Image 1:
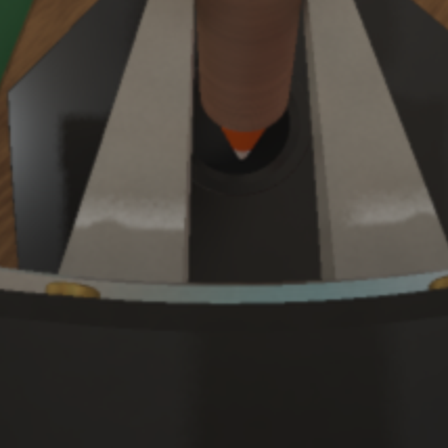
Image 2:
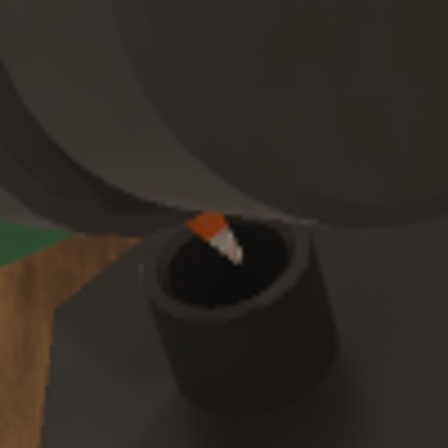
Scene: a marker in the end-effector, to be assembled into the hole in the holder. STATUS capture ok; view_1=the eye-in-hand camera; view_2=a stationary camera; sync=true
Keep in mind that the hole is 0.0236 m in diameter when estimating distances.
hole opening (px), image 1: (240,125)
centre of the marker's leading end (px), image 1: (242,155)
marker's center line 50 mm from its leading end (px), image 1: (247,32)
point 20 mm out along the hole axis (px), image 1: (263,131)
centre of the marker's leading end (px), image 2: (240,259)
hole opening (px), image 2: (225,257)
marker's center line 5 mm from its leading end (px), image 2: (223,239)
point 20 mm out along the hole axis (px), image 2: (200,177)
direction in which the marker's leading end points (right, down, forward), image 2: [0.65, 0.68, 0.34]
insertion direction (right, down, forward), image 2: [0.27, 0.61, 0.74]
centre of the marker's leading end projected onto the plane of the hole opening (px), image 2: (244,273)
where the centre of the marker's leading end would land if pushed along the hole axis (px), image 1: (238,153)

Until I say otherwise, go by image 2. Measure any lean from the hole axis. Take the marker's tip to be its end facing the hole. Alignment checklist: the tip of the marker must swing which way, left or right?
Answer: left

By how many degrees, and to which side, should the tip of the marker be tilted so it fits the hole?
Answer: 23° to the left

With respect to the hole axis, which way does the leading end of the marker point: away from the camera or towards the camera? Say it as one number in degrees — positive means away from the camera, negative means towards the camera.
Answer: -24

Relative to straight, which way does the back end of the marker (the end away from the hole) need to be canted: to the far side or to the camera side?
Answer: Camera side

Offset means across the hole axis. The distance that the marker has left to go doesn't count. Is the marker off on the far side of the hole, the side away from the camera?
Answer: No

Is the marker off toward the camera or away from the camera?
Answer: toward the camera

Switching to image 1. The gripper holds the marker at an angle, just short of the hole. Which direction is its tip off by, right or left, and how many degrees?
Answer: Right, 10 degrees

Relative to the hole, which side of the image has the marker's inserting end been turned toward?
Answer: Right
